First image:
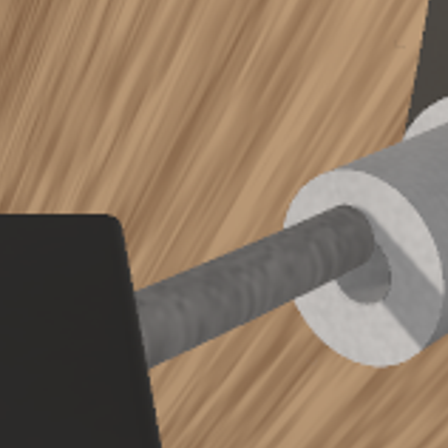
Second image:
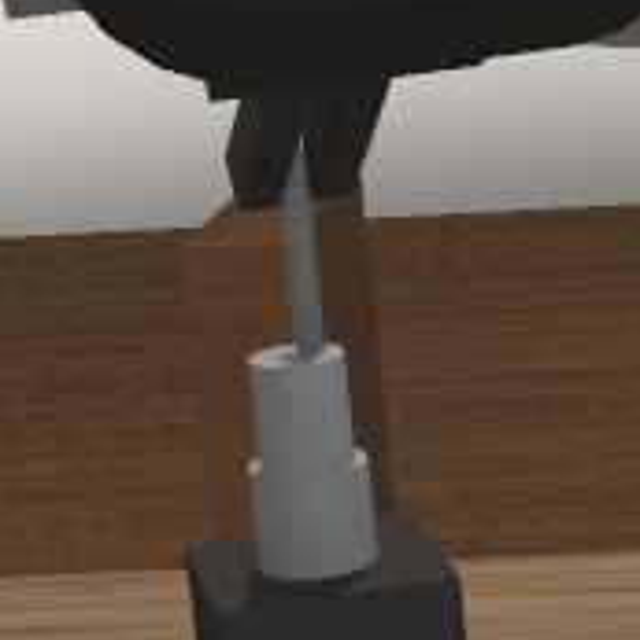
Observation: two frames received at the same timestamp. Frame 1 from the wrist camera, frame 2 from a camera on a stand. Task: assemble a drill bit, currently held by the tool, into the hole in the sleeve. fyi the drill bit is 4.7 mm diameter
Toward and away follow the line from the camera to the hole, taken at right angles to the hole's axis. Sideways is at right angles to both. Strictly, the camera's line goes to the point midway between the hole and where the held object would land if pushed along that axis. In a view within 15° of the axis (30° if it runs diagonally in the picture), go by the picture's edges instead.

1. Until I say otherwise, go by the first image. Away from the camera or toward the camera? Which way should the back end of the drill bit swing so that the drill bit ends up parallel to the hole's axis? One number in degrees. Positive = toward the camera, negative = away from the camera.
0
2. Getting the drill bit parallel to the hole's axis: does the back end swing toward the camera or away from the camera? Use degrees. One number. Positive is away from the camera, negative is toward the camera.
0
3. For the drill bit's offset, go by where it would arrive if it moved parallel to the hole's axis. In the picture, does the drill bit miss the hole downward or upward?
It misses upward in the picture.
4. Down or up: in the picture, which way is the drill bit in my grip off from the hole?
up
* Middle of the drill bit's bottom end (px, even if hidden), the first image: (352,233)
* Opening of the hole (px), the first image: (358,270)
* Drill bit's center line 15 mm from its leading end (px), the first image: (210,299)
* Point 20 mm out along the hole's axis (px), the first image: (162,366)
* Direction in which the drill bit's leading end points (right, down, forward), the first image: [0.80, -0.18, 0.57]
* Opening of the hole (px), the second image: (296,355)
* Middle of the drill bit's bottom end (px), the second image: (310,350)
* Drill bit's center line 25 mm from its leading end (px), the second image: (294,199)
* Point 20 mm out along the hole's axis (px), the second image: (282,234)
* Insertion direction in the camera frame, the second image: [0.08, 0.96, 0.27]
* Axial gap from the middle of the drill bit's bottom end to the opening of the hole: 0 mm
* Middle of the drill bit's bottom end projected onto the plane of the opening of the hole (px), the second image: (311,351)
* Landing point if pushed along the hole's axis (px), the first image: (354,233)
